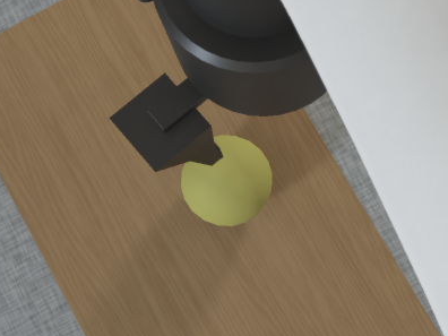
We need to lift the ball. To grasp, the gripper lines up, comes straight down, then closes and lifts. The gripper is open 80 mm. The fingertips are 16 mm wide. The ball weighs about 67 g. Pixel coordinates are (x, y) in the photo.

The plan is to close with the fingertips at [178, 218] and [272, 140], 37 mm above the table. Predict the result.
It's held firmly, and lifts cleanly.
